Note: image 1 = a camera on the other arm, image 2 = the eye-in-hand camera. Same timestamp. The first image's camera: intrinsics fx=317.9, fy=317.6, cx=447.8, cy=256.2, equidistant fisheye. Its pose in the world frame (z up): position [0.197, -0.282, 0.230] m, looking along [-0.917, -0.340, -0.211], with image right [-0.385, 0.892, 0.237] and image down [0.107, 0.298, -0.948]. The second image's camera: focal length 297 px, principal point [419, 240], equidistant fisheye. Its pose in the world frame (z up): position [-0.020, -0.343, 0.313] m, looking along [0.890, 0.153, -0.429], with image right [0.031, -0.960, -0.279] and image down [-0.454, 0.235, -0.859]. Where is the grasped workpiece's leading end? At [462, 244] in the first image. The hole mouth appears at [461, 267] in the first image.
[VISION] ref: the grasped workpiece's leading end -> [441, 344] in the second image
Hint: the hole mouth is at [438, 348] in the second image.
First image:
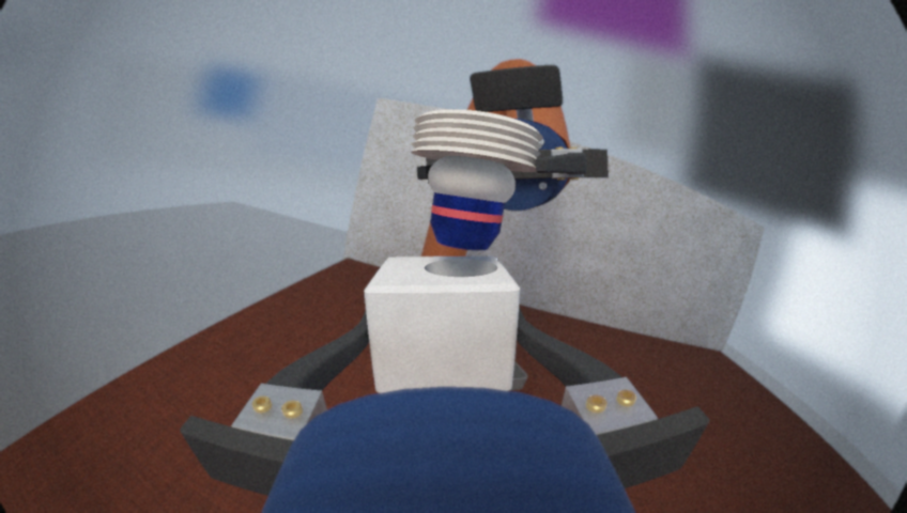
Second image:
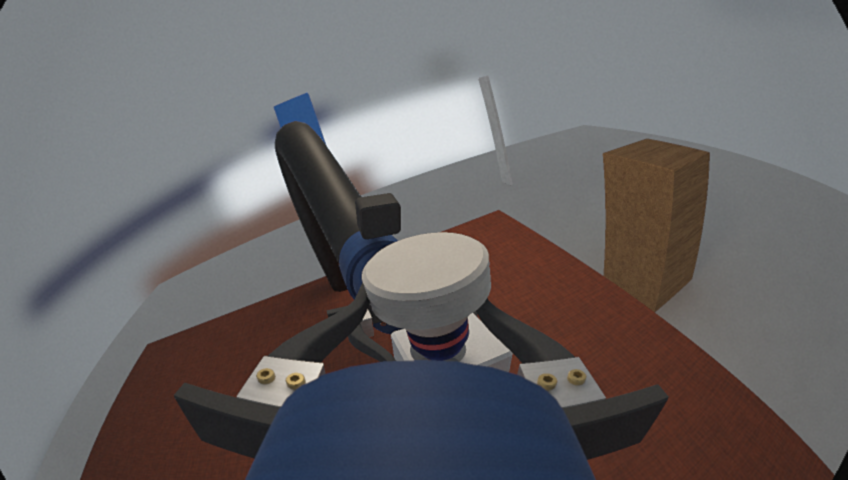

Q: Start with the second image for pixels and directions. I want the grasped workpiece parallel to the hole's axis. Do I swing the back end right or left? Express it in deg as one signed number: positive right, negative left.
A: 8
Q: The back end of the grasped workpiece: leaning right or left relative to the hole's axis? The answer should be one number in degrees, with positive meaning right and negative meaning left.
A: -8
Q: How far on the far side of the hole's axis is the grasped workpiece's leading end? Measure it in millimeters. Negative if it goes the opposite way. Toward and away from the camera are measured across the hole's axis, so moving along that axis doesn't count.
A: -6
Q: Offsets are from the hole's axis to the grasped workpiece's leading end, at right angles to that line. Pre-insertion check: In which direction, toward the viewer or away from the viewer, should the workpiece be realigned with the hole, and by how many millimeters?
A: Away from the viewer, 6 mm
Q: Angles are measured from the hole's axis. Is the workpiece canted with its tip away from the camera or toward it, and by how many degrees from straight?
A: Tip away from the camera, 4°
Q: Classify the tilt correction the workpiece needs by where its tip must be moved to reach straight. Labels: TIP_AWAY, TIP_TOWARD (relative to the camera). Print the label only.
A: TIP_TOWARD
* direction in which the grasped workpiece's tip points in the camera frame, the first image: [-0.14, 0.97, 0.21]
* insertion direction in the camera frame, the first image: [0.01, 0.98, 0.22]
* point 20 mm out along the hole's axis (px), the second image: [437, 317]
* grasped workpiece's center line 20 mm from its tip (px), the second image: [434, 313]
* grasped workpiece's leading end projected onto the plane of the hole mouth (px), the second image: [441, 356]
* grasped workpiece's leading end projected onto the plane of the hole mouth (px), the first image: [462, 263]
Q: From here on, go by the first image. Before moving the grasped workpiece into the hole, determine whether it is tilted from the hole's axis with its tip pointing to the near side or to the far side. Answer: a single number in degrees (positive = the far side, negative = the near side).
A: -1
